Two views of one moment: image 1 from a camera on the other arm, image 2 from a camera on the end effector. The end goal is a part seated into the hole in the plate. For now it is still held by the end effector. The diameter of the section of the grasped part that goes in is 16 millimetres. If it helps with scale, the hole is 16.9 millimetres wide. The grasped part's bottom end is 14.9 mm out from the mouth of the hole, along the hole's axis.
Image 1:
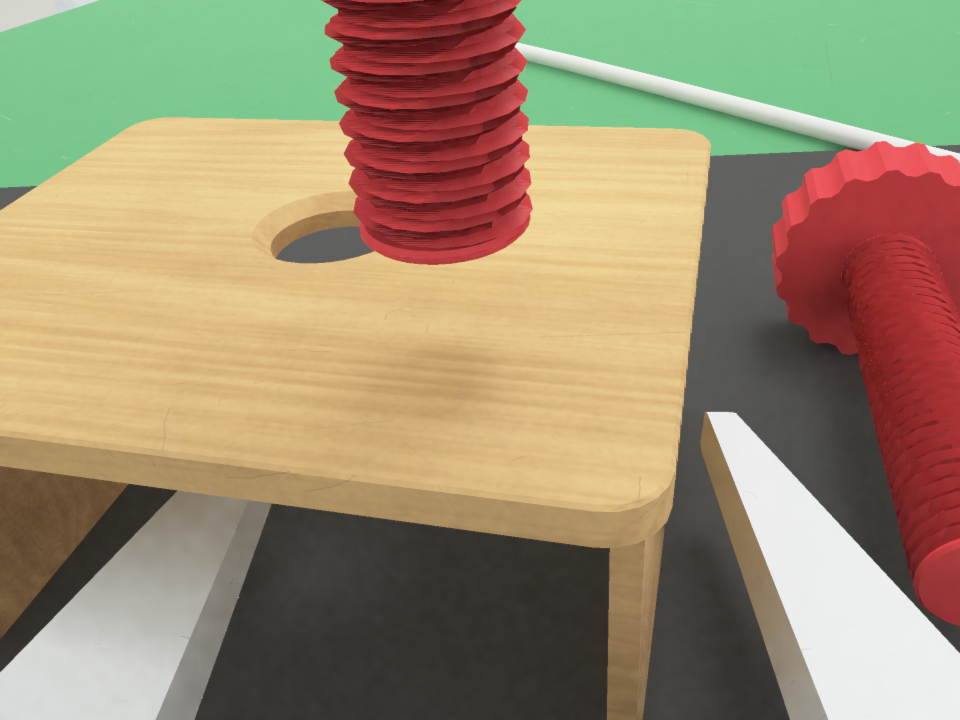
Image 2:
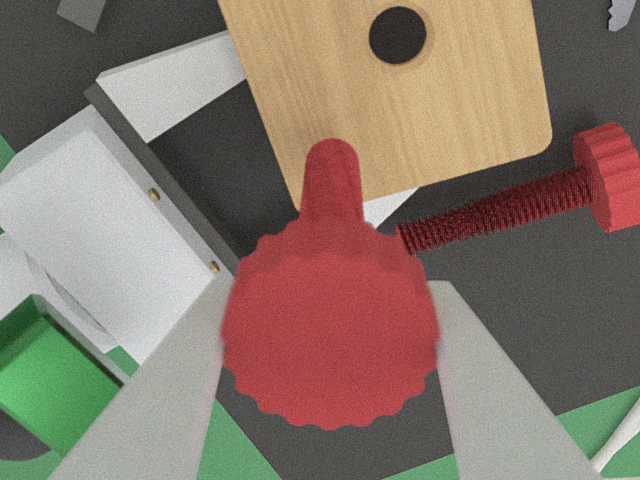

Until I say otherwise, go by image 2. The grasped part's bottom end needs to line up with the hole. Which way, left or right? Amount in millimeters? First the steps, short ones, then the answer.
Leading end at (332, 162), hole at (398, 38)
Gap along the axis ≈ 14.9 mm
Pushed straight in, it lands at (332, 144)
Its miss has a component of 79.2 px left
Scale that way ≈ 3.37 px/mm
Offset = 79.2 / 3.37 = 23.5 mm
Final answer: 23.5 mm right
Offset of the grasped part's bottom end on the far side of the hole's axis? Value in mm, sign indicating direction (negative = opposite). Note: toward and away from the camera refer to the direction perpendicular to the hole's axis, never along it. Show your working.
Image 2: leading end at (332, 162), hole at (398, 38)
Image 1: leading end at (445, 225), hole at (332, 224)
Let g be the gap along the axis, d the offset away from image 2's camera, and s the offset to the right in image 2
s ≈ -23.5 mm
In image 2 it looks 23.8 mm out along the axis: 0.21 g + 0.94 d + 0.27 s = 23.8
In image 1 it looks -1.7 mm out along the axis: 0.91 g - 0.24 d + 0.35 s = -1.7
Solving: g = 14.8 mm, d = 28.8 mm
Final answer: 28.8
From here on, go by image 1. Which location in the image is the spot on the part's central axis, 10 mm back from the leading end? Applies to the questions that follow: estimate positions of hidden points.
(434, 118)
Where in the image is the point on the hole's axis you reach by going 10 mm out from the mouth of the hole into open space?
(318, 152)
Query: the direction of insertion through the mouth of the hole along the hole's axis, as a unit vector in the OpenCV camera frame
[0.07, 0.82, 0.57]
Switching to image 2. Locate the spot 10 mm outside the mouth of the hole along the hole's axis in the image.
(401, 45)
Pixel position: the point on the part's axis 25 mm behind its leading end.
(331, 198)
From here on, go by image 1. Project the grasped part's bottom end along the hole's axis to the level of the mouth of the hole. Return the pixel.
(459, 360)
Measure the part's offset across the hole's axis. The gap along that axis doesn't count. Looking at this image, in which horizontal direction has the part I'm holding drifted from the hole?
To the right.
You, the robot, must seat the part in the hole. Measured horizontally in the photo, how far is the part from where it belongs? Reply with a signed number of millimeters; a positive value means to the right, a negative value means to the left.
+11.9 mm
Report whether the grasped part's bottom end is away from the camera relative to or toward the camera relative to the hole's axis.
Toward
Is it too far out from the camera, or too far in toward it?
Too far in toward the camera, 35.2 mm.
